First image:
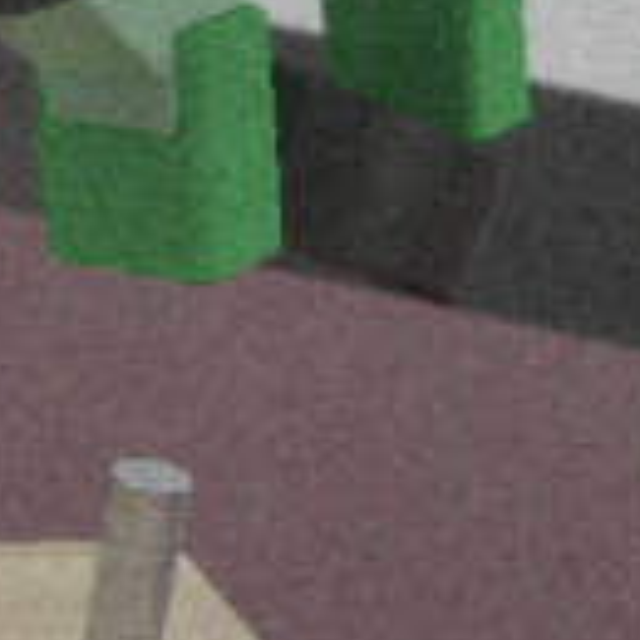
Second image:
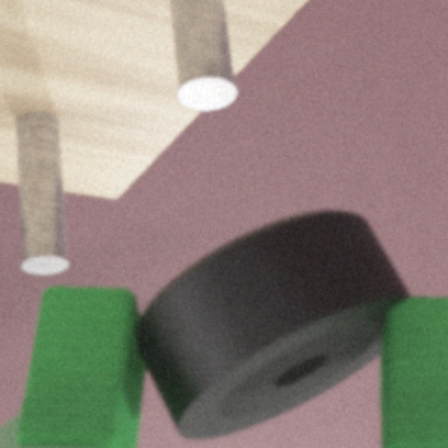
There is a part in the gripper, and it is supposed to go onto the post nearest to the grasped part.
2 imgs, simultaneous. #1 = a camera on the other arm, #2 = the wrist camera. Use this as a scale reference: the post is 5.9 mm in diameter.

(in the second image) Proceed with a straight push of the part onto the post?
No. Tilt the part's rear end 20° left, pivoting on its leading end. Shift the part 2.3 mm left and 5.2 mm to the near side. Then push it straight on.
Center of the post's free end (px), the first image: [153, 475]
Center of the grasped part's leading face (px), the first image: [278, 243]
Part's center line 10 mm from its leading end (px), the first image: [331, 112]
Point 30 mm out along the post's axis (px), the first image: [228, 83]
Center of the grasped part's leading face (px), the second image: [252, 281]
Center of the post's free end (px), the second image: [207, 94]
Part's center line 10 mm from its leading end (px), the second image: [296, 363]
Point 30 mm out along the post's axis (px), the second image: [238, 365]
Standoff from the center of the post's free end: 19.4 mm
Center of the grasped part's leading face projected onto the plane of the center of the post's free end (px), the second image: [232, 117]
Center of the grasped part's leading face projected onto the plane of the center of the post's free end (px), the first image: [228, 494]
